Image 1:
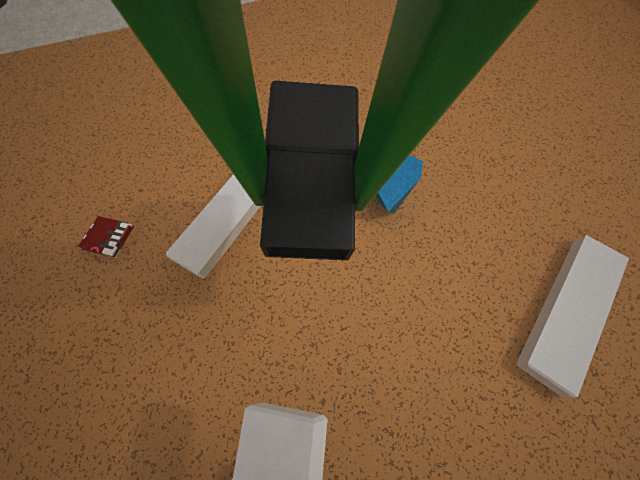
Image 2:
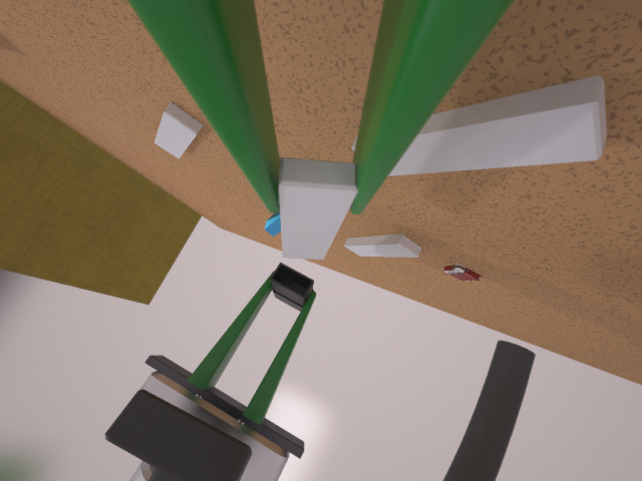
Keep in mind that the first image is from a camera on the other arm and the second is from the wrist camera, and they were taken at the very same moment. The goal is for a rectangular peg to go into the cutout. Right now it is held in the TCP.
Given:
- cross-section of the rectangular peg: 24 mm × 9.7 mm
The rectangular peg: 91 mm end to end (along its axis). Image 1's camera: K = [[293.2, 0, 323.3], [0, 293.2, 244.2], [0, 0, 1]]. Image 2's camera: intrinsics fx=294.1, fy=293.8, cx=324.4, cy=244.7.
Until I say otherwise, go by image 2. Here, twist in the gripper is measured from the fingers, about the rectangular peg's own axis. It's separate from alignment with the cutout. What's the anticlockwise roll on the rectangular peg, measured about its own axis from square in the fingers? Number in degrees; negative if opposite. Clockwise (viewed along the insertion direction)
-0.4
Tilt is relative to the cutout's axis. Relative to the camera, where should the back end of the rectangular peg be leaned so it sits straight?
Away from the camera
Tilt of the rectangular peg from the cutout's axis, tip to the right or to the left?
left
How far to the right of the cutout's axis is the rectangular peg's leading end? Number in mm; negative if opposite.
8
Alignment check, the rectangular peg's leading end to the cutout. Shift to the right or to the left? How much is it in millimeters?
8 mm left
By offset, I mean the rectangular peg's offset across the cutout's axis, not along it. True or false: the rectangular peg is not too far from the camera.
False
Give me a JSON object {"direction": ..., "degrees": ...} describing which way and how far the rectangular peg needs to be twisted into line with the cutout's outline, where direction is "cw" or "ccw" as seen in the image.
{"direction": "cw", "degrees": 27.7}
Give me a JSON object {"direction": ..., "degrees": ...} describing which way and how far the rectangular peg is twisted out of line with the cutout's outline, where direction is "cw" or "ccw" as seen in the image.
{"direction": "ccw", "degrees": 27.7}
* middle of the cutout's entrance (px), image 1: (307, 253)
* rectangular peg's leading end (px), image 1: (286, 409)
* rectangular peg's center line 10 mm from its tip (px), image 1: (281, 447)
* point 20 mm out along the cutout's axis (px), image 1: (304, 315)
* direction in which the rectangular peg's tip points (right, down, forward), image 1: [0.10, -0.93, 0.34]
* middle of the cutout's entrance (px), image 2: (292, 280)
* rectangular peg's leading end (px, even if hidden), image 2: (303, 251)
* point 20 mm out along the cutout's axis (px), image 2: (291, 272)
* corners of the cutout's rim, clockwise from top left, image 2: (280, 264), (311, 281), (303, 295), (272, 278)
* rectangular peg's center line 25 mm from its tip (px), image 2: (306, 238)
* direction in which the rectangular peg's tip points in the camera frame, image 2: [-0.12, 0.28, 0.95]
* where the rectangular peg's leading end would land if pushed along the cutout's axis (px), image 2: (302, 273)
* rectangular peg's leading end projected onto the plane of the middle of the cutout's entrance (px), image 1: (294, 258)
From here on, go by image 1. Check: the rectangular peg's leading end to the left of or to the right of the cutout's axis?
left
